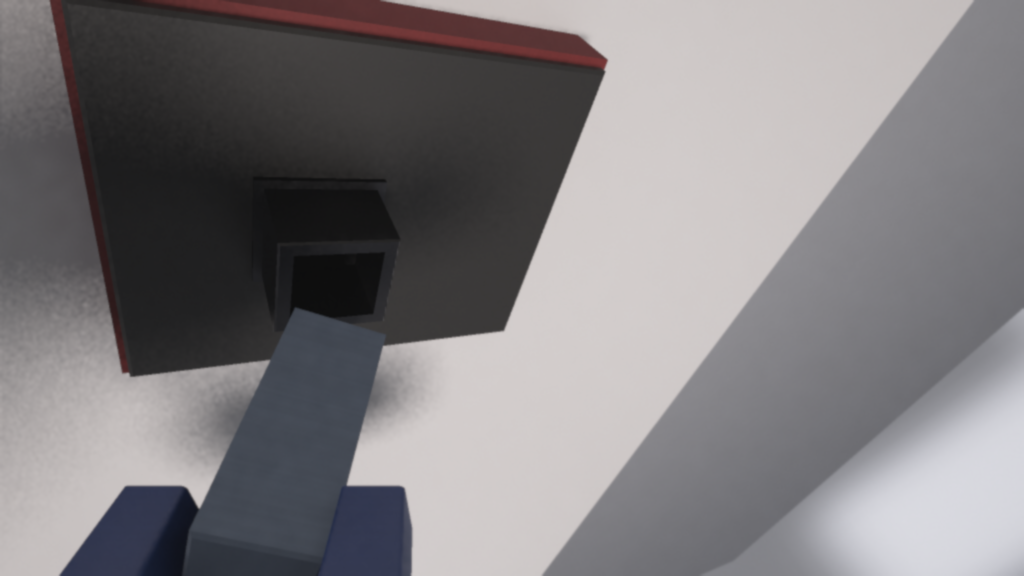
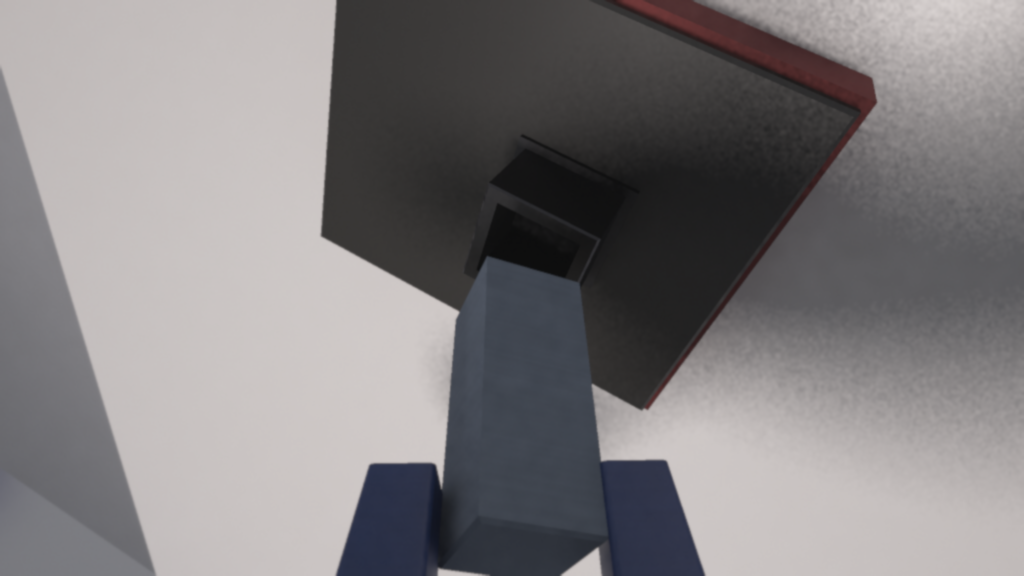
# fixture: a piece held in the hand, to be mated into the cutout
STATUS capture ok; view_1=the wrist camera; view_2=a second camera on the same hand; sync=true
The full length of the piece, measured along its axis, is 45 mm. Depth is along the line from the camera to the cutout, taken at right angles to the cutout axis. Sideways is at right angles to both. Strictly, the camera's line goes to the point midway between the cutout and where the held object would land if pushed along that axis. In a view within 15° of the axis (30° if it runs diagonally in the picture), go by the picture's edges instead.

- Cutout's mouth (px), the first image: (336, 287)
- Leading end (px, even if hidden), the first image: (332, 350)
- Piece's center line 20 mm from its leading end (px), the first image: (302, 432)
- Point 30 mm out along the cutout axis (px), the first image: (373, 398)
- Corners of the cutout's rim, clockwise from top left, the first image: (293, 255), (385, 252), (373, 314), (289, 322)
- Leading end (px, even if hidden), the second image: (515, 299)
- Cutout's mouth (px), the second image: (525, 258)
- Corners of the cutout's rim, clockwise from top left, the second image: (497, 202), (580, 244), (550, 309), (476, 270)
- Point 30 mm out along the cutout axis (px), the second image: (455, 348)
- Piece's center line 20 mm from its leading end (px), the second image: (516, 392)
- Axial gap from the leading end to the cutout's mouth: 15.2 mm
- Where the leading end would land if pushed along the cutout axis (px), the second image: (545, 257)
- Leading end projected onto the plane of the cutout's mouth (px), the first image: (317, 297)

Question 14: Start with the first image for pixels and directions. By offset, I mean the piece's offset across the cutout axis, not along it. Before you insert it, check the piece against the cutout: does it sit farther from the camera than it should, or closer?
Farther

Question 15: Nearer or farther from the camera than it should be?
farther

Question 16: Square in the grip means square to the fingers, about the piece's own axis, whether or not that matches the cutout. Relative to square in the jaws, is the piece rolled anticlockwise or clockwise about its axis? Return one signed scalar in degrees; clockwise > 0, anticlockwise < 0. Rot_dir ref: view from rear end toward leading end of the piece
23

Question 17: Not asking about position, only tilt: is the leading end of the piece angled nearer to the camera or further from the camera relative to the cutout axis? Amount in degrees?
10 degrees further

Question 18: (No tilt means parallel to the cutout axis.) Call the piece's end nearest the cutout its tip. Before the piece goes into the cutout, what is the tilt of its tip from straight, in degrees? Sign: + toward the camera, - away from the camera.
-10°

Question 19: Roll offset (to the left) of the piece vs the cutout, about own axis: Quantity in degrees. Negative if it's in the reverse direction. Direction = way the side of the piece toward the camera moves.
-7

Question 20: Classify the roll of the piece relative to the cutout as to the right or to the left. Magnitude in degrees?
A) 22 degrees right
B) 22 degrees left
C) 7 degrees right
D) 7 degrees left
C

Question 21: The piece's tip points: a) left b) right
b

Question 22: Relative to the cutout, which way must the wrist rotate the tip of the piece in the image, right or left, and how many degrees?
Left, 24 degrees

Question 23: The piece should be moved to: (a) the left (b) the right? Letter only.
b
